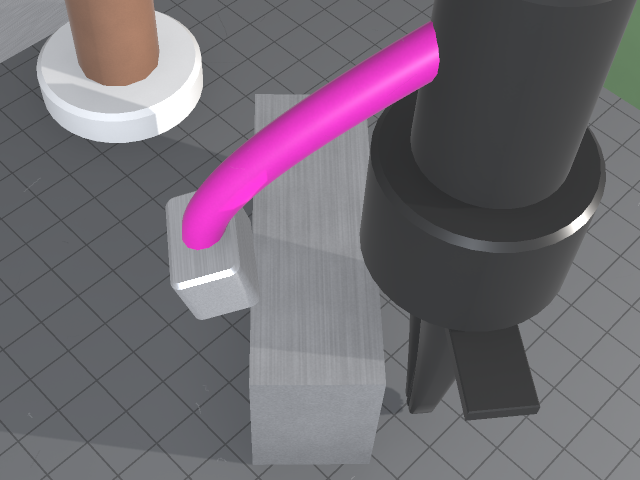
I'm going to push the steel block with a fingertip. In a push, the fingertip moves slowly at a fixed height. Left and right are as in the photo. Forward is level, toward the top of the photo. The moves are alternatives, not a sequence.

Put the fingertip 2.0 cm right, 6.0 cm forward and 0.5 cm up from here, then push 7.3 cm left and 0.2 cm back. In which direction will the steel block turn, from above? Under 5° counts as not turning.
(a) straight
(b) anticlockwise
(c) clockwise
b

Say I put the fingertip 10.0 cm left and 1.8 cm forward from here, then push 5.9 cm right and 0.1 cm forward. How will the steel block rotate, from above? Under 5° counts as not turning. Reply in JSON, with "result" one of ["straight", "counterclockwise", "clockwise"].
{"result": "counterclockwise"}

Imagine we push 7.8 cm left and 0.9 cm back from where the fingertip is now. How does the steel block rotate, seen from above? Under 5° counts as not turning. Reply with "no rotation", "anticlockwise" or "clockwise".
clockwise

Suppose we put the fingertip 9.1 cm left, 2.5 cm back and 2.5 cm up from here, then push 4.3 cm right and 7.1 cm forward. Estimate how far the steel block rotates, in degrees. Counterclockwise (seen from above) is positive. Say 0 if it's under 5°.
9

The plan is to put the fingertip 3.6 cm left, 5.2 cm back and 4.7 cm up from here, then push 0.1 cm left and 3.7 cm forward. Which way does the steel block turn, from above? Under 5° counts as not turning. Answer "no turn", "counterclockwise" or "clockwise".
no turn

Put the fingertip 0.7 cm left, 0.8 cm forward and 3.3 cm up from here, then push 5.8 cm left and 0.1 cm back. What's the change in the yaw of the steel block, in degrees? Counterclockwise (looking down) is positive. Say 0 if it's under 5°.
-32

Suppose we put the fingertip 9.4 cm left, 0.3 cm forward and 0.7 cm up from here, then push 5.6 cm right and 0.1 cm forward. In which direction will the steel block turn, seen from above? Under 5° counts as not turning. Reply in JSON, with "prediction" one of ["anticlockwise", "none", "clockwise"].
{"prediction": "anticlockwise"}

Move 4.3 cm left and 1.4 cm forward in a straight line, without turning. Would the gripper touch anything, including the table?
Yes.
